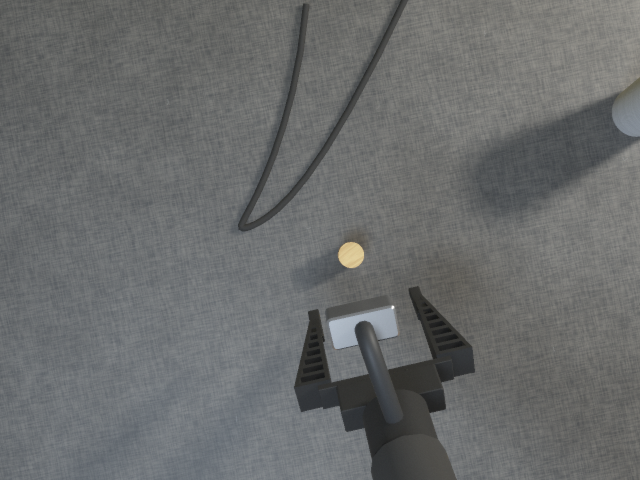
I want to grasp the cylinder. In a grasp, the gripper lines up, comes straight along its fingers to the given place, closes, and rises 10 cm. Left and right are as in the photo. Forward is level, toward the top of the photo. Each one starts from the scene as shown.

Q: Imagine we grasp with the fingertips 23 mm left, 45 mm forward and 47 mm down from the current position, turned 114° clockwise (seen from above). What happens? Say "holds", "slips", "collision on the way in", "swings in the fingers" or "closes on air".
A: closes on air

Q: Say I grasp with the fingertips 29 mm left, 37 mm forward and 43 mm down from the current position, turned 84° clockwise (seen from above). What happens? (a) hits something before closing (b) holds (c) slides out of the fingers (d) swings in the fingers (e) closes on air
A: e

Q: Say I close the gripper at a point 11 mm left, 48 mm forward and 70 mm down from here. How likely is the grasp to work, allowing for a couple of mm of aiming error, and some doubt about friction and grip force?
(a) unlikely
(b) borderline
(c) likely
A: c

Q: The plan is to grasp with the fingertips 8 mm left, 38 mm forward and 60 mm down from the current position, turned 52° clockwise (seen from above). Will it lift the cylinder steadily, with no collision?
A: Yes

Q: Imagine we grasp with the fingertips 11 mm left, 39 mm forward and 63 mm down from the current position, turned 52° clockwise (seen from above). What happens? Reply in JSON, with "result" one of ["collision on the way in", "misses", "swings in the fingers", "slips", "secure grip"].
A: {"result": "secure grip"}

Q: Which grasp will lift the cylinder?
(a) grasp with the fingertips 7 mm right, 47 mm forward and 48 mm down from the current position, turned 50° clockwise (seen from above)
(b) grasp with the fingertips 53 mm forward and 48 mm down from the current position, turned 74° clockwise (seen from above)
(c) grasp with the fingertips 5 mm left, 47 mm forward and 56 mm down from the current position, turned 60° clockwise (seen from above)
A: (c)

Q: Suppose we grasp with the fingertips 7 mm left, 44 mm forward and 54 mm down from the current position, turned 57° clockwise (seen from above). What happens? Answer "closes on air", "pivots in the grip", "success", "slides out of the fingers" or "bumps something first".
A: success

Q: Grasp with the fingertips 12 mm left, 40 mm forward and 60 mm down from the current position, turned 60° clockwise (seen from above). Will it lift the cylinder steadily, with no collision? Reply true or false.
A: true
